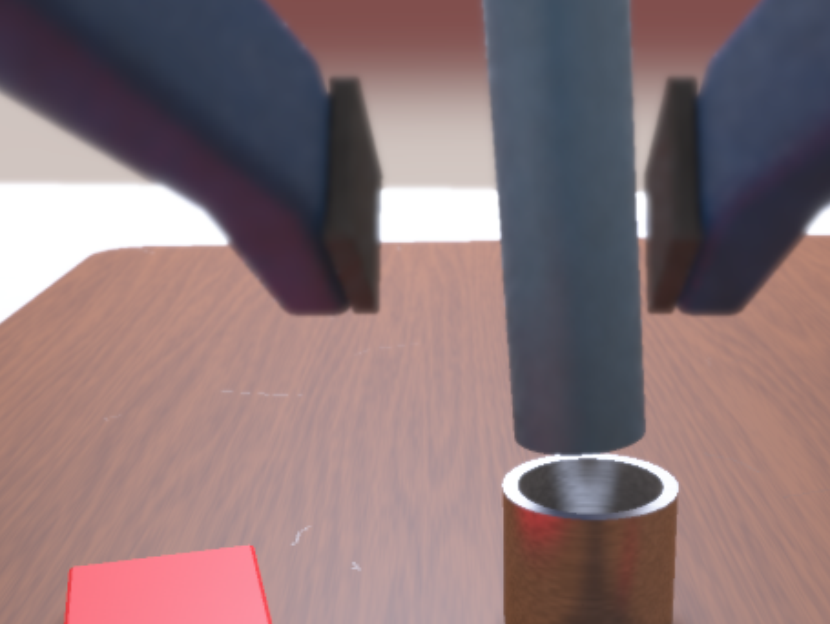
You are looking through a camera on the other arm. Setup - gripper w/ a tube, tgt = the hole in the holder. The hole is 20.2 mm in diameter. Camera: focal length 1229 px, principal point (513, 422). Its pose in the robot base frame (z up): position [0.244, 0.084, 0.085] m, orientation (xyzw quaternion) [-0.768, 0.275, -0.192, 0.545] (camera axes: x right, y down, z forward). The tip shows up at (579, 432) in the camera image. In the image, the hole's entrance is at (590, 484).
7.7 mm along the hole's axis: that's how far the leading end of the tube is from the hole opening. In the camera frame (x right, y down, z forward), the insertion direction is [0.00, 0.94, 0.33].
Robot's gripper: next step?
Swing the tube's top 4° right, pivoting on its tip. Move the tube 1.5 mm right. Then guide it straight in.

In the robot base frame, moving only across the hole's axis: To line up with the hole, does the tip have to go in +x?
Yes

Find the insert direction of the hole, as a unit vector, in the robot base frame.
[0.00, 0.00, -1.00]

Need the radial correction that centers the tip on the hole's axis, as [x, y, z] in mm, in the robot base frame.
[1.5, -0.7, 0.0]
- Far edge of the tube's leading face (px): (580, 412)
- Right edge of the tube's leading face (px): (645, 429)
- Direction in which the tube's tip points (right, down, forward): [0.07, 0.94, 0.32]
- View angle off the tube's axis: 71°
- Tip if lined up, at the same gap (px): (591, 431)
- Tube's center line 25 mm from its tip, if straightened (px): (582, 249)
